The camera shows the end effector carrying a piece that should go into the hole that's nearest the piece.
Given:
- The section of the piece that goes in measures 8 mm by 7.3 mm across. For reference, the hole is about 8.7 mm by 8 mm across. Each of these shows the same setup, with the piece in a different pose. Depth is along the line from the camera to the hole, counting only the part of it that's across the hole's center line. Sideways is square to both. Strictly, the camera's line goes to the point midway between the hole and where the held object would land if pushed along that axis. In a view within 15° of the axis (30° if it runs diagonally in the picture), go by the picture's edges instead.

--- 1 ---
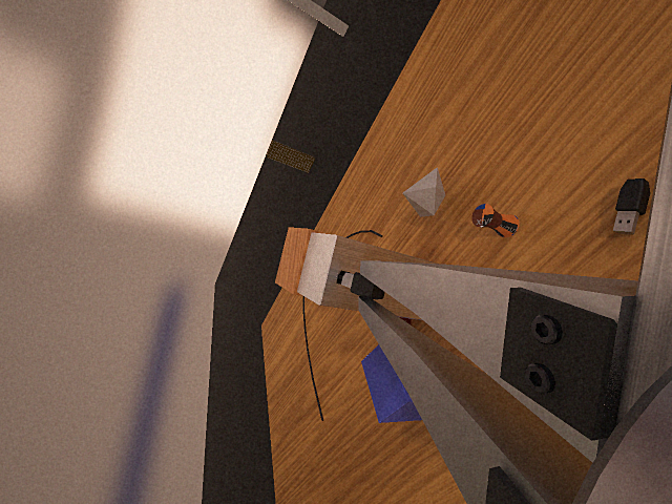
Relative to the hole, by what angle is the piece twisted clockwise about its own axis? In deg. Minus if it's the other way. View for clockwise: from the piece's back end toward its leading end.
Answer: 0

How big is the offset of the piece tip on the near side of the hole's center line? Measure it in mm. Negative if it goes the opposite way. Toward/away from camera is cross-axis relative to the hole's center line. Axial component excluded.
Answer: 0.0
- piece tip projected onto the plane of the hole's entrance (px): x=344, y=277
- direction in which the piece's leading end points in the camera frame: [-0.47, -0.09, 0.88]

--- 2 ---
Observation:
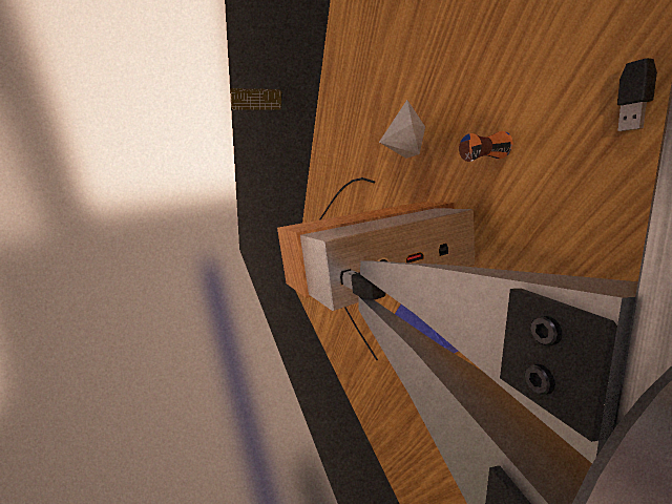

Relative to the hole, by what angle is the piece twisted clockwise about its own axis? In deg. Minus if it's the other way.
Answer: 0

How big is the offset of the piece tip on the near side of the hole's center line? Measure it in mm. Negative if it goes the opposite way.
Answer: 0.0
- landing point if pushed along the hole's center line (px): x=346, y=276
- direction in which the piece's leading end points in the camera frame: [-0.47, -0.13, 0.87]

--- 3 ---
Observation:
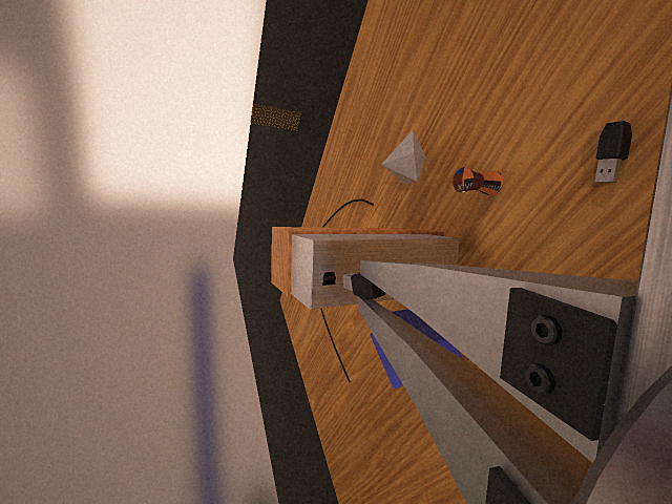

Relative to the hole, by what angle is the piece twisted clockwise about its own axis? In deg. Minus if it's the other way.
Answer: -12

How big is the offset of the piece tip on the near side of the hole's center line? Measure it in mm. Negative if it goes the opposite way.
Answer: -5.0
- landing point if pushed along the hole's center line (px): x=338, y=275
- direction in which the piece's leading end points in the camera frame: [-0.46, -0.06, 0.89]

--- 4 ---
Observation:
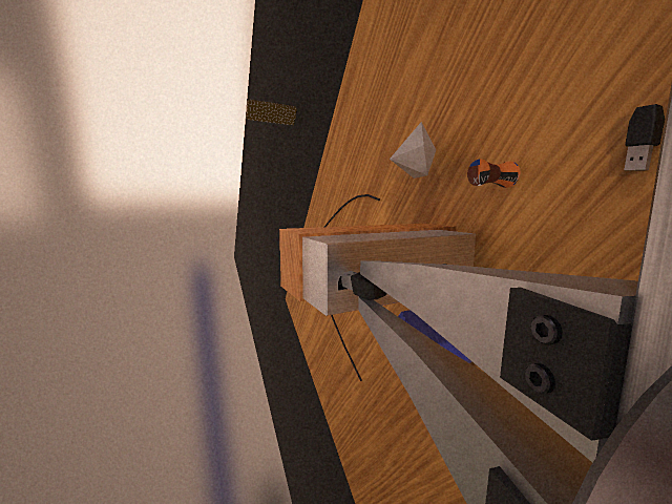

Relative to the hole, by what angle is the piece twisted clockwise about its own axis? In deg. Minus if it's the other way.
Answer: -12
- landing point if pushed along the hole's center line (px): x=346, y=277
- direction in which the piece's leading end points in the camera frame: [-0.51, -0.11, 0.85]

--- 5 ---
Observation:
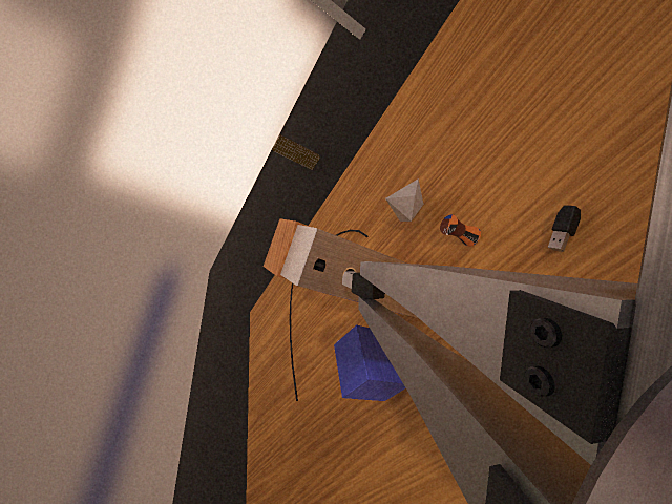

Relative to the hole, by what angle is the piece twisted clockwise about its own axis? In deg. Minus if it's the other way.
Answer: -18

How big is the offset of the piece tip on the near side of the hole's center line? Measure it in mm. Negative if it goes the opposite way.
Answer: 1.3
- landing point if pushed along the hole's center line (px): x=318, y=264
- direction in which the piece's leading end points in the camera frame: [-0.47, -0.13, 0.87]
